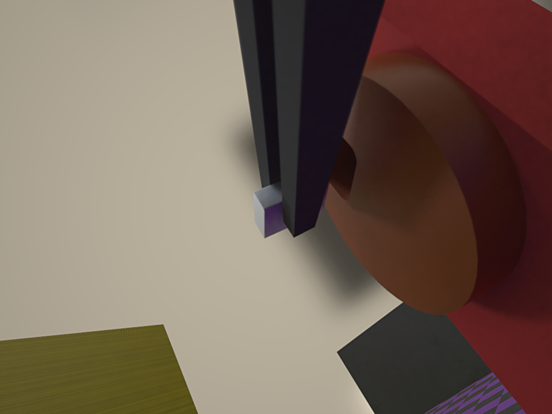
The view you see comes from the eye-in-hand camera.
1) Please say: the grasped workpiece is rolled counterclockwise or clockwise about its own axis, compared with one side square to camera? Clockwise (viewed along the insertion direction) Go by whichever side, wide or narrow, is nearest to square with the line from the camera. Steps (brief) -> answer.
Across its leading end, its midline runs from [314, 181] to [326, 198]
Square to the camera, that would run from [315, 179] to [324, 200]
So it's rolled about 28° counterclockwise
Answer: counterclockwise
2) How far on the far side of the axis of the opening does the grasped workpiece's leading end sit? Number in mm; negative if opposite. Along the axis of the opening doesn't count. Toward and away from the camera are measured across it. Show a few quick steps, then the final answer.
Leading end at [320, 189], opening at [339, 166]
Gap along the axis ≈ 6.8 mm
Pushed straight in, it lands at [337, 181]
Its miss has a component of 8.0 px to the far side
Scale that way ≈ 1.25 px/mm
Offset = 8.0 / 1.25 = 6.4 mm
Answer: 6.4
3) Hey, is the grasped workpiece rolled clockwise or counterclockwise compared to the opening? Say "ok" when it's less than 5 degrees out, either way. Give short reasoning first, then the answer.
Across its leading end, its midline runs from [314, 181] to [326, 198]
Matched to the opening, that would run from [314, 182] to [326, 198]
So it's rolled about 2° clockwise
Answer: ok
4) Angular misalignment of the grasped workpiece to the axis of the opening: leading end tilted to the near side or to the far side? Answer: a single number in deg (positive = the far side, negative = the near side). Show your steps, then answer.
If it were straight, the grasped workpiece would be seen about 69° from end-on
It's seen about 68° from end-on
Its tail end leans 69 - 68 = 1° to the near side, so its leading end points to the far side
Answer: 1
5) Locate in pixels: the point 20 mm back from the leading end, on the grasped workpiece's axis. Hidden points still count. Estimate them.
[267, 213]
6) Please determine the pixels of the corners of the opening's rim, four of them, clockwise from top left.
[329, 122], [358, 155], [347, 205], [323, 174]
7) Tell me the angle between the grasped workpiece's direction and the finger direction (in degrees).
89 degrees
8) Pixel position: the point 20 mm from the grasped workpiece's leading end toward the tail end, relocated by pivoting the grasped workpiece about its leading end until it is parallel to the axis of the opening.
[267, 215]
